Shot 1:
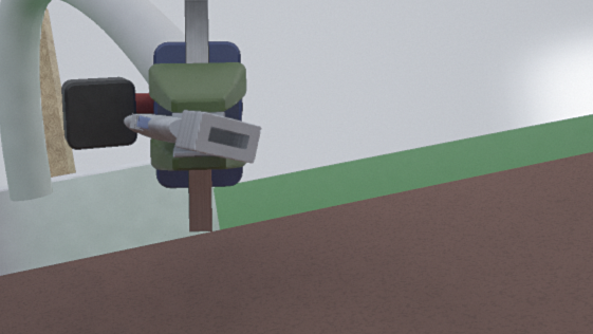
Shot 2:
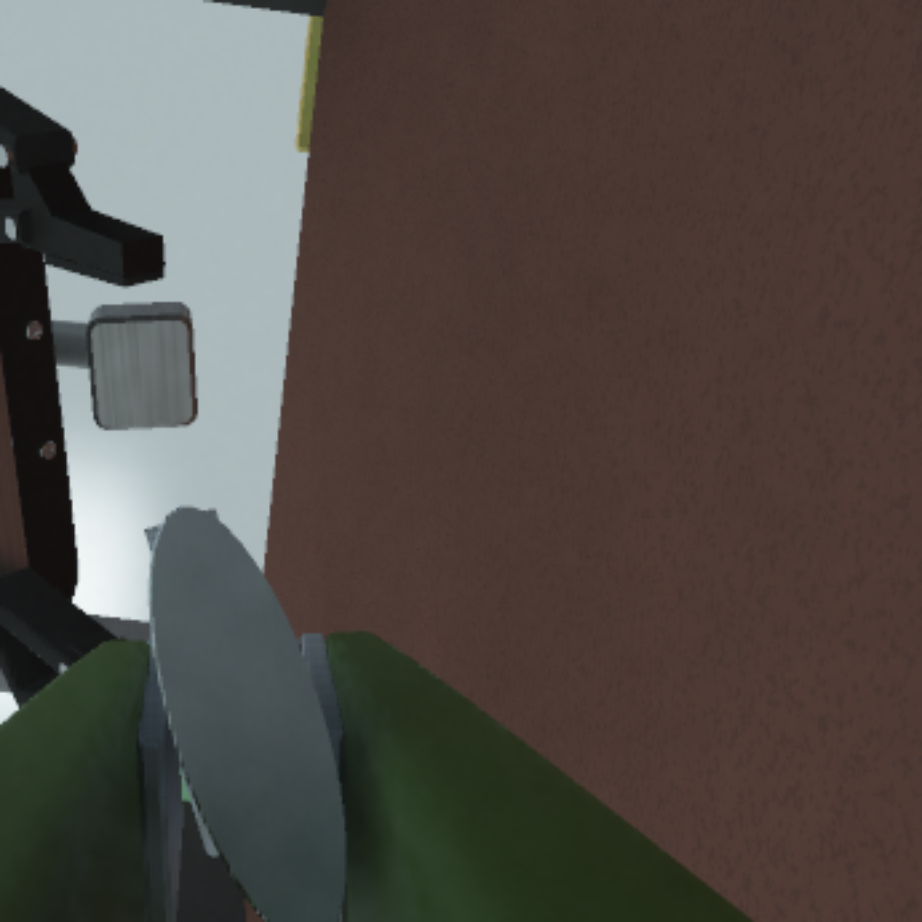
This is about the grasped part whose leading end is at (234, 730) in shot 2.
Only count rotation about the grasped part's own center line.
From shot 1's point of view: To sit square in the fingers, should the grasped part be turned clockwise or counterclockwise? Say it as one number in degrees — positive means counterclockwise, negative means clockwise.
16
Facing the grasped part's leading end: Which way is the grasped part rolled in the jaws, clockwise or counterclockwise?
clockwise
